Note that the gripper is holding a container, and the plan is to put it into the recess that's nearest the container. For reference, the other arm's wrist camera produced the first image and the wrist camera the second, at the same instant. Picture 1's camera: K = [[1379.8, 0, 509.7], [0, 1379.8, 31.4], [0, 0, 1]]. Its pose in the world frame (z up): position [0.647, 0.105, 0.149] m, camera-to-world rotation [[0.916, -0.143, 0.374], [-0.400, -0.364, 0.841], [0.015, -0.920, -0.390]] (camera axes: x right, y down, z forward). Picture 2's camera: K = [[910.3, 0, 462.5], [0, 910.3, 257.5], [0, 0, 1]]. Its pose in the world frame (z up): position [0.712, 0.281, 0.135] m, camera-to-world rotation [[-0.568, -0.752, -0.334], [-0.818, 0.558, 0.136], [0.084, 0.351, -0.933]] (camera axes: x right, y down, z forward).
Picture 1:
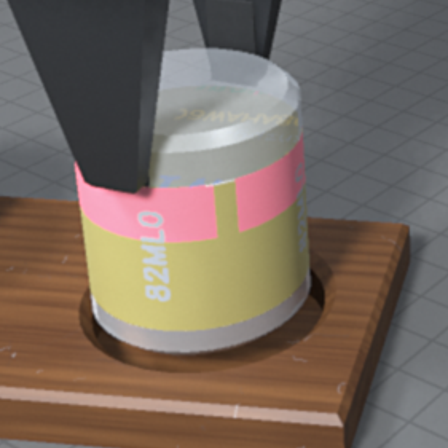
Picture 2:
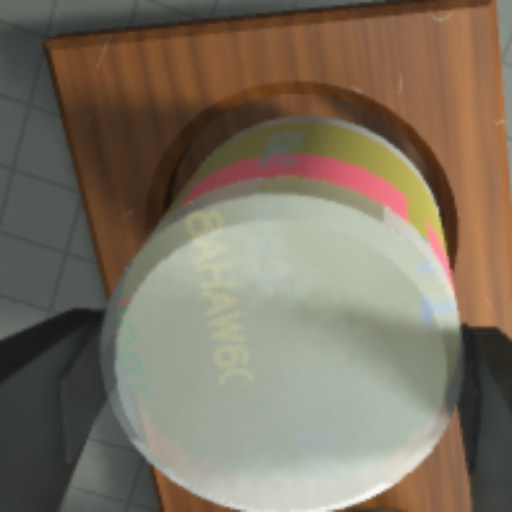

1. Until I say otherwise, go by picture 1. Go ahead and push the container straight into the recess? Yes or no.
Yes. It's lined up and straight, so push it straight in.
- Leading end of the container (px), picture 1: (203, 297)
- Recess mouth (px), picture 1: (209, 295)
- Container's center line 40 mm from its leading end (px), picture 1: (186, 93)
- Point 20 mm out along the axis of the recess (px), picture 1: (201, 197)
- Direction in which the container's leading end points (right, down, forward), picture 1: [-0.01, 0.92, 0.39]
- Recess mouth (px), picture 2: (304, 237)
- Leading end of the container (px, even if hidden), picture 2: (312, 241)
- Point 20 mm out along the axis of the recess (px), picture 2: (291, 290)
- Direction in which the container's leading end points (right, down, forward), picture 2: [-0.08, -0.35, 0.93]
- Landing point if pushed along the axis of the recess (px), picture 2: (312, 240)
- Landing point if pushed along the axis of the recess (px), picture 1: (203, 298)
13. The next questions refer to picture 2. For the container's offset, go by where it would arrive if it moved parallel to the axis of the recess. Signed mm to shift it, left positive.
1.3 mm
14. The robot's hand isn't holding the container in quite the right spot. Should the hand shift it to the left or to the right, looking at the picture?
It should shift it to the left.
